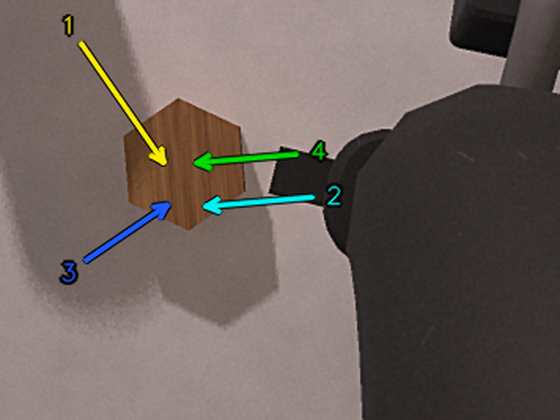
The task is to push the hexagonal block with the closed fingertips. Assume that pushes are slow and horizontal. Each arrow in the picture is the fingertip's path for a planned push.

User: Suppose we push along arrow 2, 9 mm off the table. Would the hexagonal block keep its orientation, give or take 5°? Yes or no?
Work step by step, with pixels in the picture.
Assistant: The push goes from (312, 197) to (206, 206).
In the picture, it goes mostly left.
The center of mass is at (185, 163).
The push's line passes below the center of mass.
Pushing left, below the center of mass, turns it clockwise.
Answer: No
